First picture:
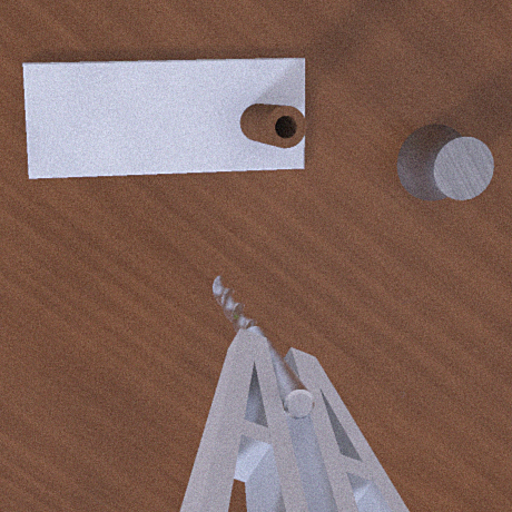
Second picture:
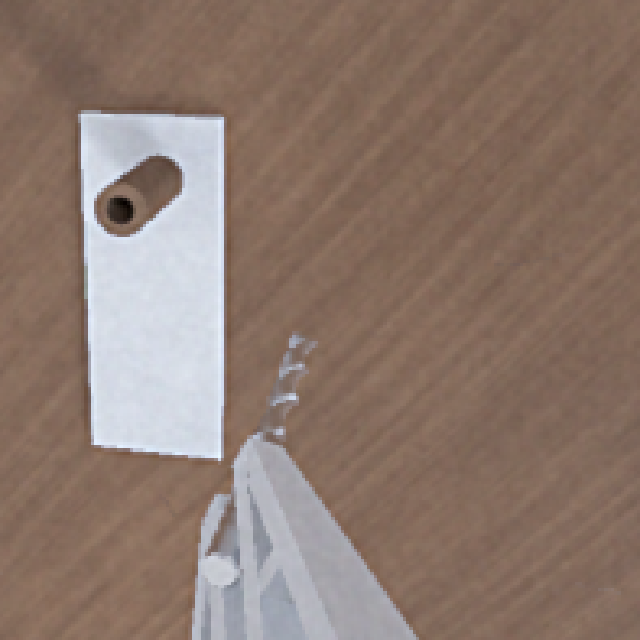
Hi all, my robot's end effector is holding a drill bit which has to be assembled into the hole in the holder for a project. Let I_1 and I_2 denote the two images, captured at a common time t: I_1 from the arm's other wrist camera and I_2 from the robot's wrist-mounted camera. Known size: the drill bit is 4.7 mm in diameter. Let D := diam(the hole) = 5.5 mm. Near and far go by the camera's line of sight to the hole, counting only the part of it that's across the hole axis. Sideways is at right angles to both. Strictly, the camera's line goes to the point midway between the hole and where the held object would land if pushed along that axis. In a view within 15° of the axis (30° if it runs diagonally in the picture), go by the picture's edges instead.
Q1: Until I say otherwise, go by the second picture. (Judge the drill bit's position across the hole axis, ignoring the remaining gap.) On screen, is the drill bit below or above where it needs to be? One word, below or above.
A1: below

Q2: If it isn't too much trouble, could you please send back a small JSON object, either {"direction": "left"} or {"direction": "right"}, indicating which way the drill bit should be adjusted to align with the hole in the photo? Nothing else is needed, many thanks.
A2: {"direction": "left"}

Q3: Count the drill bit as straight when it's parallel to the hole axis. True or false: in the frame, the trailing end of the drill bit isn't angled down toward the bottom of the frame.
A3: False

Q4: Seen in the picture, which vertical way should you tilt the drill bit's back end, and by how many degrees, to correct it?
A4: Up, 2°
